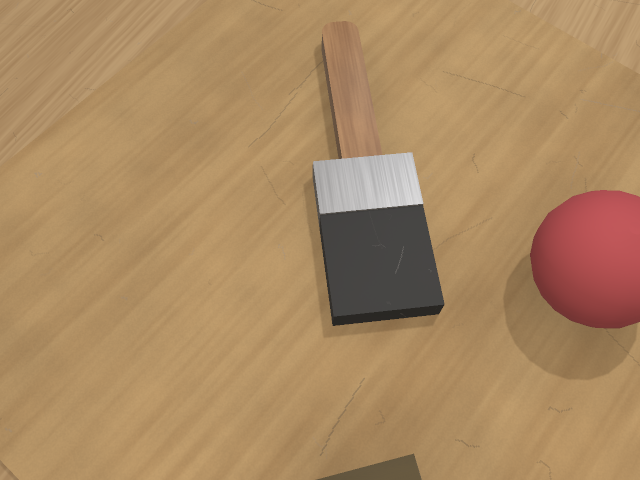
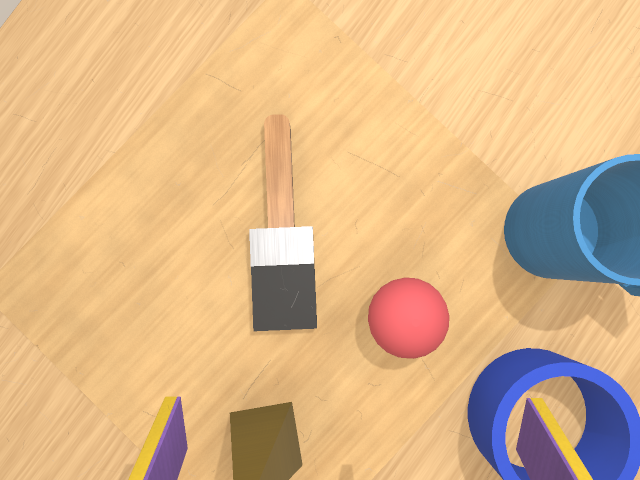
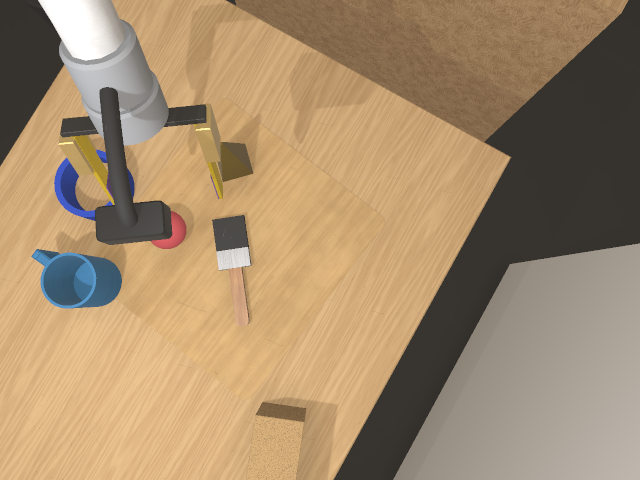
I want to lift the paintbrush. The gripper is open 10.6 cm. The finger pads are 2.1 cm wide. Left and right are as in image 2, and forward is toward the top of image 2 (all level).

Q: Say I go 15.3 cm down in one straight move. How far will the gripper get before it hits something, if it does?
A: About 14.3 cm
